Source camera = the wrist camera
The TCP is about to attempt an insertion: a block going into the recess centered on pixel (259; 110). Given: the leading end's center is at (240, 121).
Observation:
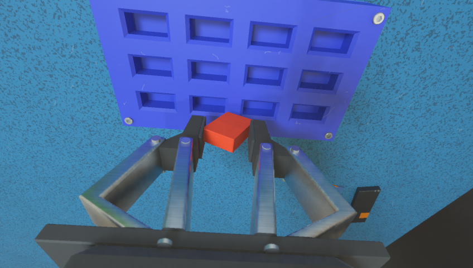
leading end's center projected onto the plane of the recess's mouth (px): (240, 115)

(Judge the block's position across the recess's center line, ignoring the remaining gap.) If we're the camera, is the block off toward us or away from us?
away from us
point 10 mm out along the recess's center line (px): (260, 117)
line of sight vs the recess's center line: 31 deg
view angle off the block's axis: 34 deg
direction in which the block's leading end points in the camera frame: [0.45, -0.40, 0.79]
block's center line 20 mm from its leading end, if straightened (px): (240, 139)
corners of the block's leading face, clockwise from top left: (228, 112), (254, 120), (252, 131), (227, 122)

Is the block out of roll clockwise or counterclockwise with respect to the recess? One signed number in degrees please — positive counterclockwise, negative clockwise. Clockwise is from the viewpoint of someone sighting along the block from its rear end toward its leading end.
0
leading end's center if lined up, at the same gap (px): (260, 116)

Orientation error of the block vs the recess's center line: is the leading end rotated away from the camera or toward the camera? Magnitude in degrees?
12 deg away

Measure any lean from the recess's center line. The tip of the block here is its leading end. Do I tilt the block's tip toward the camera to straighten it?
Yes.

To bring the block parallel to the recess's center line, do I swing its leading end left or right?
left

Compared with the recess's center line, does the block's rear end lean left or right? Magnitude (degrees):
25 deg left
